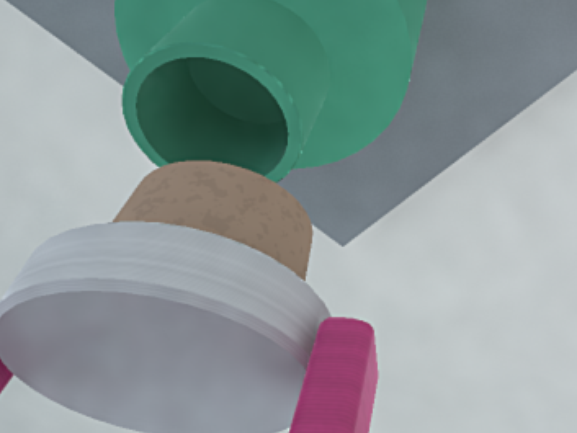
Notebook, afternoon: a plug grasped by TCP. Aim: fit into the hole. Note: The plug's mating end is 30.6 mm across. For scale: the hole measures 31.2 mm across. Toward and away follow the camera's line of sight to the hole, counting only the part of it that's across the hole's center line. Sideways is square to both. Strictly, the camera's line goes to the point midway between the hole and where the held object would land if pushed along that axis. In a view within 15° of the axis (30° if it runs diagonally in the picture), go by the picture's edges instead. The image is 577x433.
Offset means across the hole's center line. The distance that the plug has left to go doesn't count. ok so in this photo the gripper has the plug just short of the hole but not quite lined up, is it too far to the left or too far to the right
too far to the right
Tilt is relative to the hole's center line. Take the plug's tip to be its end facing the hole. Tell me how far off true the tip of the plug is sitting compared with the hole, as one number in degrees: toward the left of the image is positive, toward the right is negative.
5°
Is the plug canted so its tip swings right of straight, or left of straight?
Left
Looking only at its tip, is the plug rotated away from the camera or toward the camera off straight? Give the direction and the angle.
Toward the camera, 8°
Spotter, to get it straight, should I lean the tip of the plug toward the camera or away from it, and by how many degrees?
Away from the camera, 8°
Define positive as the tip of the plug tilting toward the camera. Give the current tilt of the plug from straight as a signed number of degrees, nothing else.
8
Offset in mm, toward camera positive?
8.7 mm
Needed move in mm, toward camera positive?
-8.7 mm
